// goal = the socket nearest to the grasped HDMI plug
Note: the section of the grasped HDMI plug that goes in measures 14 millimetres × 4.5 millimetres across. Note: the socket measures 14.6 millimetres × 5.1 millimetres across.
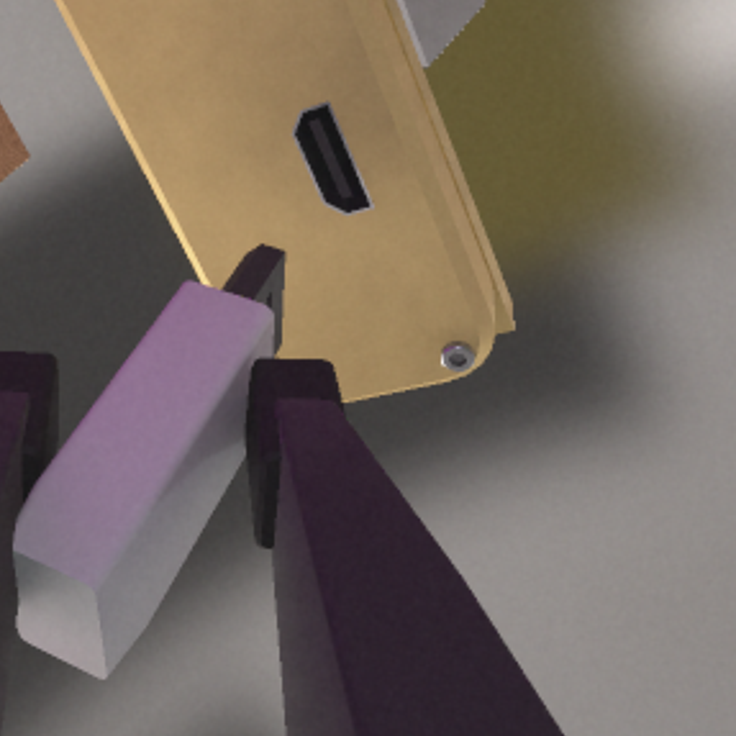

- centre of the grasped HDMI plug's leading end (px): (265, 292)
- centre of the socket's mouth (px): (329, 162)
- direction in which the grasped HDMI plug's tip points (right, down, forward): [0.46, -0.58, 0.67]
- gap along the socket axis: 21.6 mm
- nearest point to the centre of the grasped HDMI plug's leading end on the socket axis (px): (308, 259)
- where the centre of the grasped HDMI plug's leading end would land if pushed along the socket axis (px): (292, 193)

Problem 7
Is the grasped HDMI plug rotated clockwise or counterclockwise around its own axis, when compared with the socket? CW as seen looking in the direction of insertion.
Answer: clockwise

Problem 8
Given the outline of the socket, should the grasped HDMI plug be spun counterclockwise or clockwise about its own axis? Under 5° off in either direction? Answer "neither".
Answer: counterclockwise

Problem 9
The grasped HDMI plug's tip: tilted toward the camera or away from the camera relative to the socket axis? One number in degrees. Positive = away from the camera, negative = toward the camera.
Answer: -10

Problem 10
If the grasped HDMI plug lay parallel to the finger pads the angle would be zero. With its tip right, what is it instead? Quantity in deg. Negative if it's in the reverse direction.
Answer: 27

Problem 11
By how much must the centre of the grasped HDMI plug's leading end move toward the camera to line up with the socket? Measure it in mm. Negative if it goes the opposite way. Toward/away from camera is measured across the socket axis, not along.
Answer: 5.6

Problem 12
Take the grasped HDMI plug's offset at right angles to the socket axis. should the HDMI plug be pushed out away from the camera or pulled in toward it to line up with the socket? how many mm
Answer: pulled in toward the camera, 5.6 mm

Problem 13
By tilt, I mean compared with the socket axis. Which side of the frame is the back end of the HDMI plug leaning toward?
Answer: Left

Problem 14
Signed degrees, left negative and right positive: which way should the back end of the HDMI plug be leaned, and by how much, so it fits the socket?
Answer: +13°
